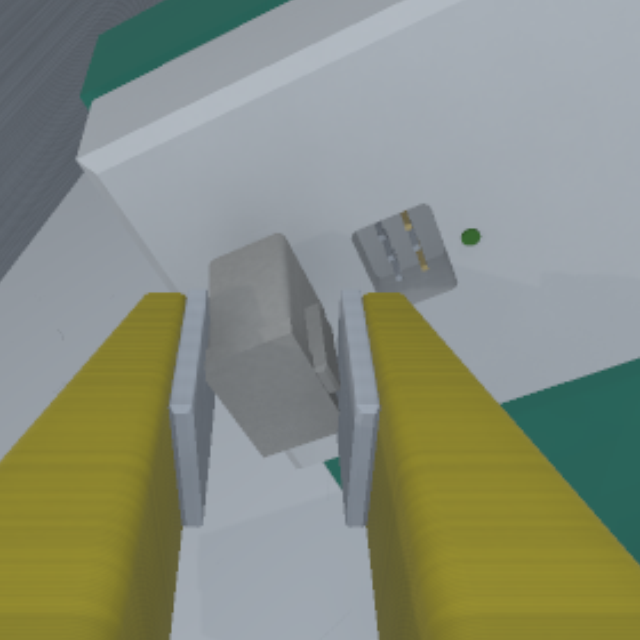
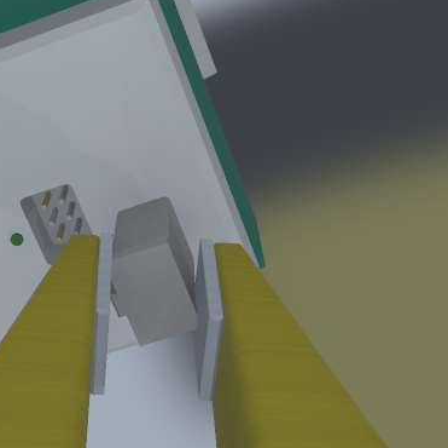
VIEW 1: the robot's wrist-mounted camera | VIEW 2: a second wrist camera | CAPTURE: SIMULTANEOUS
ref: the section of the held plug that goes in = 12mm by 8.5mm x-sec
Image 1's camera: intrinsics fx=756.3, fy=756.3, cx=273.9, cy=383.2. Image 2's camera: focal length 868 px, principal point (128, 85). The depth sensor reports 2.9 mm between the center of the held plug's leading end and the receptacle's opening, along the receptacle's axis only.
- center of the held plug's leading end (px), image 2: (155, 236)

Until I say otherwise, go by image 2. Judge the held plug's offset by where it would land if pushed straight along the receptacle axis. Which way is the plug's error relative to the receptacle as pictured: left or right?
Right

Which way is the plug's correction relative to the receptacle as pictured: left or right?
Left
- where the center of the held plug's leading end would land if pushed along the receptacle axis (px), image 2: (156, 228)
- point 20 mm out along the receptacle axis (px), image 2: (40, 293)

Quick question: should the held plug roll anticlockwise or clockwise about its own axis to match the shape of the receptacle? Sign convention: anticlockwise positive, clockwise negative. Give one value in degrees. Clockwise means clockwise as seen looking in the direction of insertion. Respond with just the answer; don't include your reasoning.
0

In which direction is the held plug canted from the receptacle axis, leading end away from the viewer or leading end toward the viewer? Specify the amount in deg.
0°
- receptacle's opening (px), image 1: (406, 261)

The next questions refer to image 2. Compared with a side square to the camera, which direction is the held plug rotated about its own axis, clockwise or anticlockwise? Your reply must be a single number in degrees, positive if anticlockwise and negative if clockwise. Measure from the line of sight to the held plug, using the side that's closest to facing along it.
23
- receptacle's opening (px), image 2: (59, 225)

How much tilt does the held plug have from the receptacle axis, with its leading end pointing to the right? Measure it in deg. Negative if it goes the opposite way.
0
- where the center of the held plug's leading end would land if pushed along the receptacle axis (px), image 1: (267, 271)
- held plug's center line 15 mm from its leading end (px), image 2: (153, 288)
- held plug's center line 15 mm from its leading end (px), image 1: (275, 386)
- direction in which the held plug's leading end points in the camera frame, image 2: [0.05, -0.30, 0.95]
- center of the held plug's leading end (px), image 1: (268, 287)

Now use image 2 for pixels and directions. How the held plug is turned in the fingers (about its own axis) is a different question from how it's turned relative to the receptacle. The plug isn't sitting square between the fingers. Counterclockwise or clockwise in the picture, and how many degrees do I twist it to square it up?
Clockwise, 25°
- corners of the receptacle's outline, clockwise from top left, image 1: (348, 233), (428, 201), (459, 286), (386, 314)
